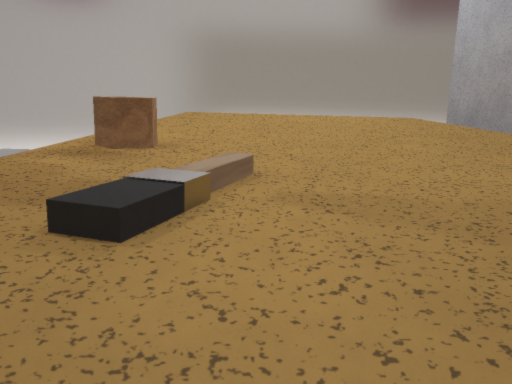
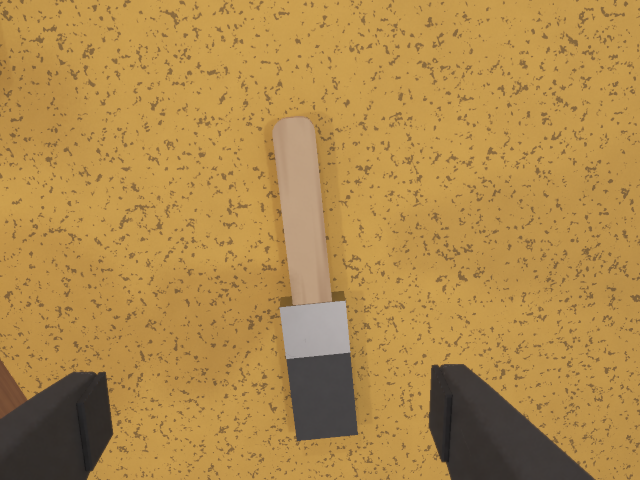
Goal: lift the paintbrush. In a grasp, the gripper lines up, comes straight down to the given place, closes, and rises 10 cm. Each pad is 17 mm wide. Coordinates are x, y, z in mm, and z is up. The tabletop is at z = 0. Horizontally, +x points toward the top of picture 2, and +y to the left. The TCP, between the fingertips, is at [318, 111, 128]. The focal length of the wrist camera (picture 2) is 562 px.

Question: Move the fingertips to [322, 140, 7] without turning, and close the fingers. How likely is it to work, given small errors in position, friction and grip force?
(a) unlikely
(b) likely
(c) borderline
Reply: a

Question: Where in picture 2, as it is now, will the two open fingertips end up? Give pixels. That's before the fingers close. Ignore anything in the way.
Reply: [135, 249] and [310, 246]

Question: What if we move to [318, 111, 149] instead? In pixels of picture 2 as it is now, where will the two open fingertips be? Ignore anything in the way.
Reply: [76, 456] and [450, 447]
